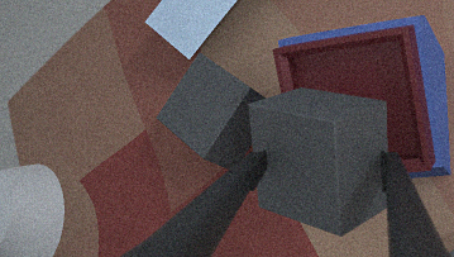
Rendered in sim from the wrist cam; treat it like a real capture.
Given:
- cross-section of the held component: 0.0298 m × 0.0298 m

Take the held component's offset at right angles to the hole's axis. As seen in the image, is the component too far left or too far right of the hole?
Too far right
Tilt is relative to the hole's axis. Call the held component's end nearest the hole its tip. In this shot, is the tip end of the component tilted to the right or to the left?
It's tilted to the right.
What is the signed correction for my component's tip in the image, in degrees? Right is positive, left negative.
-21°
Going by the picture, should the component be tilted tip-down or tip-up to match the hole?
tip-down
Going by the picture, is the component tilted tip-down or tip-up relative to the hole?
tip-up
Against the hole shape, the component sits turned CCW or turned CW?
CW
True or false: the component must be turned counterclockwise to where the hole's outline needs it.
True
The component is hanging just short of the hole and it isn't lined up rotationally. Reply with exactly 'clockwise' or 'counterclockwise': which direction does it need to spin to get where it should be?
counterclockwise
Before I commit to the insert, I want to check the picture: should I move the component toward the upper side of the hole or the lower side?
Move it toward the upper side in the picture.
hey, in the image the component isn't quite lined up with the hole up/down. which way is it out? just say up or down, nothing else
down
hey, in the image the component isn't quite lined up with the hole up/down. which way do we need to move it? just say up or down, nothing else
up
